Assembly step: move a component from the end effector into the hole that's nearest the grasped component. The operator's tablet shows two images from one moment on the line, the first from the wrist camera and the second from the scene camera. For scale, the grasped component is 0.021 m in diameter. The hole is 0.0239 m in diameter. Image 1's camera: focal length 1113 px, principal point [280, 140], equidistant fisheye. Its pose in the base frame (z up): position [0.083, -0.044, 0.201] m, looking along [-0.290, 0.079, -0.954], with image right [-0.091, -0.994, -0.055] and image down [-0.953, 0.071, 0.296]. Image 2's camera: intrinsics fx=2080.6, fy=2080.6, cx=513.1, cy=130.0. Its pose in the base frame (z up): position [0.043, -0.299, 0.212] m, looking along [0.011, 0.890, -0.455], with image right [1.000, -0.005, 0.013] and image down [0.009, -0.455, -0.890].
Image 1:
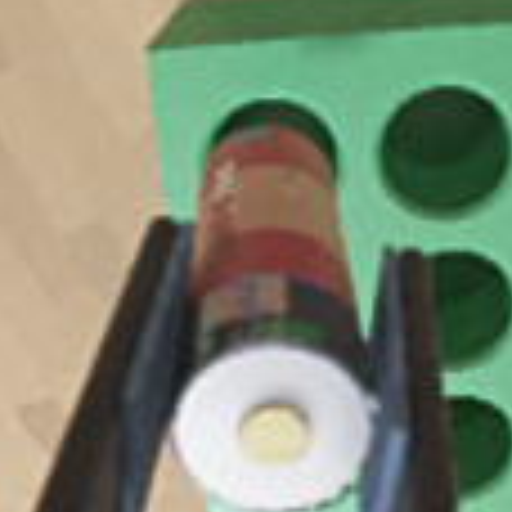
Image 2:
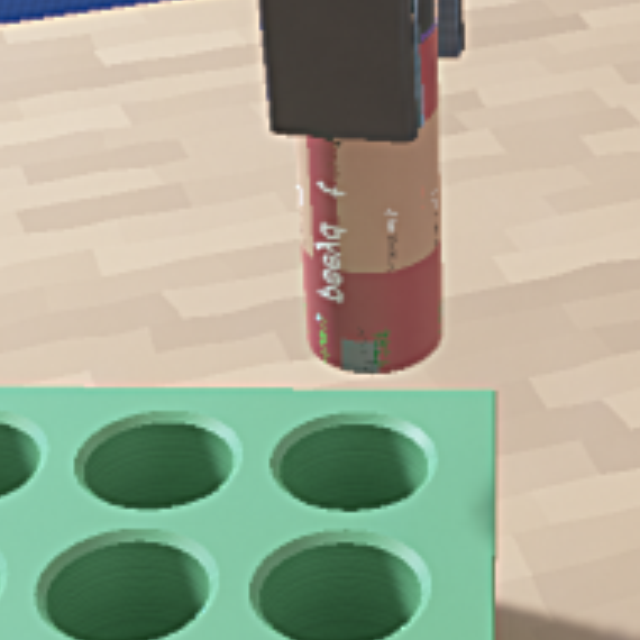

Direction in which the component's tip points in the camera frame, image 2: [0.00, 0.85, 0.52]
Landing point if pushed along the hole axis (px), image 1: [275, 143]
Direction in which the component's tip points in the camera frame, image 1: [-0.02, -0.30, 0.95]
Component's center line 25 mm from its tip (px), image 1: [268, 253]
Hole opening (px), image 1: [272, 164]
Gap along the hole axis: 24 mm
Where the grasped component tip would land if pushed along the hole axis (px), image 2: [377, 463]
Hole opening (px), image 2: [353, 459]
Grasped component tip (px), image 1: [266, 189]
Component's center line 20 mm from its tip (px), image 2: [370, 226]
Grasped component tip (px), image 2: [375, 334]
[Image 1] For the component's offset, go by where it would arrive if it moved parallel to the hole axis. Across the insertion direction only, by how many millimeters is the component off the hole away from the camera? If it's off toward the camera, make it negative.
-4 mm
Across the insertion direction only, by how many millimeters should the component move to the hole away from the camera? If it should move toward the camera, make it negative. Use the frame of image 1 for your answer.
+4 mm
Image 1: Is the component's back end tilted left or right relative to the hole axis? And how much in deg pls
4.4° right
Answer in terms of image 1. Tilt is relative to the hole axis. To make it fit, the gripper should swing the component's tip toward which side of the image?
Right
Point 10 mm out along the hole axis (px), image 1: [269, 183]
